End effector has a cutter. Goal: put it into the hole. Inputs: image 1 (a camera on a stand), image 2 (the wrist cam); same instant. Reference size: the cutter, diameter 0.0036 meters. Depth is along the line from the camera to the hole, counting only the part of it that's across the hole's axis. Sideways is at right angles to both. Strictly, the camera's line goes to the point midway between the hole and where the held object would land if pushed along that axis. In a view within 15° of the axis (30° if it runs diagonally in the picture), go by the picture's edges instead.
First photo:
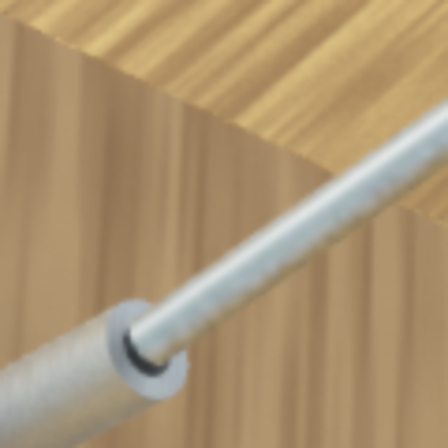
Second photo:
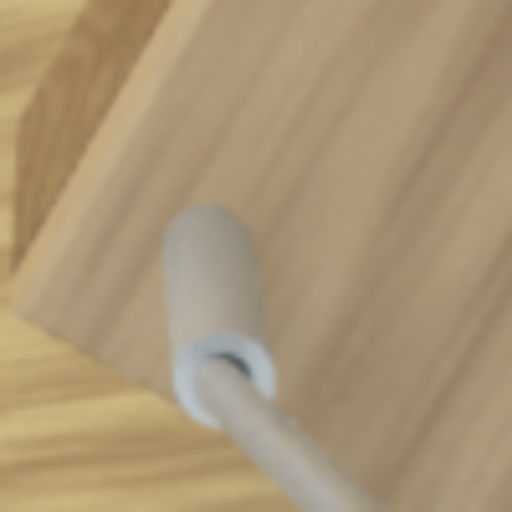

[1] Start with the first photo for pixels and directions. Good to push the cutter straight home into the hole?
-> Not yet. Swing the cutter's rear end 6 degrees toward the bottom of the picture and 19 degrees nearer to the camera, pivoting on its leading end. Move the cutter 0.7 mm further from the camera. Then push it straight in.
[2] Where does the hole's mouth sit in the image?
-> (146, 349)
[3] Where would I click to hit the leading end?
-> (144, 344)
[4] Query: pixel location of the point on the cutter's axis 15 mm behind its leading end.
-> (318, 222)
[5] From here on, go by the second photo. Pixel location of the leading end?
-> (213, 382)
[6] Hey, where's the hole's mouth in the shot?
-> (224, 380)
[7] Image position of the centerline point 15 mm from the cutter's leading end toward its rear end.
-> (296, 463)
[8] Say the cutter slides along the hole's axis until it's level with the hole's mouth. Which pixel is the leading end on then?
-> (213, 377)
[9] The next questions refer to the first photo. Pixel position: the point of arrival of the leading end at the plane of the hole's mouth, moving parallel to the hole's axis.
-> (137, 348)
